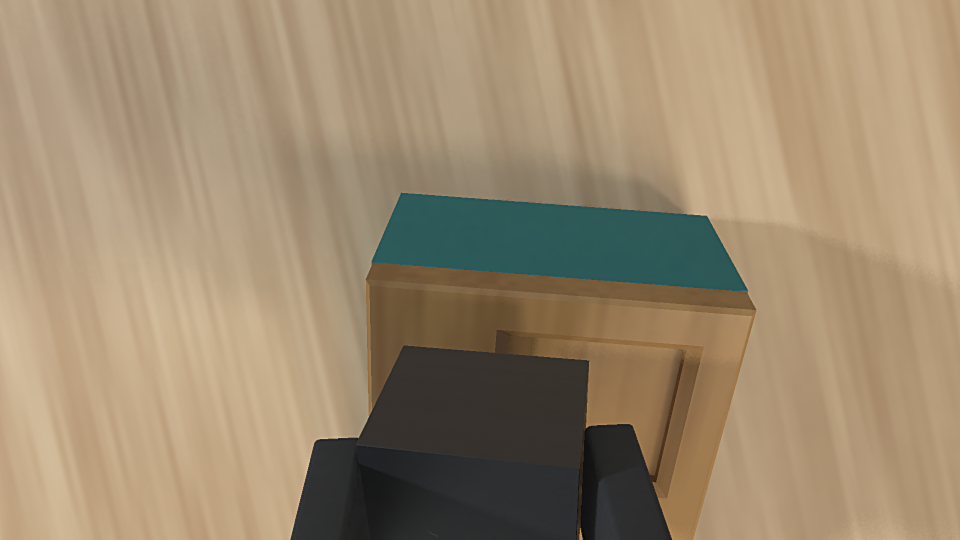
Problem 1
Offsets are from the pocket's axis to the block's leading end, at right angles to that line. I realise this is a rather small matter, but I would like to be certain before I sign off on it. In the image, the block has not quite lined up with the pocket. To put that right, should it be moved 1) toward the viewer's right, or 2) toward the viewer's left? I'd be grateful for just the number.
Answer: 1
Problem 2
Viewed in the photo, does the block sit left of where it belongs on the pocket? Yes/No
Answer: Yes
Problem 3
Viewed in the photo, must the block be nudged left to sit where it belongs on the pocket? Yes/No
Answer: No
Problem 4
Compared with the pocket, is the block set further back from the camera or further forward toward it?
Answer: Further forward
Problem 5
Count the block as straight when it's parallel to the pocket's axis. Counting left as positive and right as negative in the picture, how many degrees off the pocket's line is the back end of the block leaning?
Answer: 7°
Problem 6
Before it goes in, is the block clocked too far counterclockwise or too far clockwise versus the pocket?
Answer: counterclockwise
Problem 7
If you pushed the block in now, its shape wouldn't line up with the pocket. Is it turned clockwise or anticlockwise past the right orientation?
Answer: It's turned anticlockwise past it.
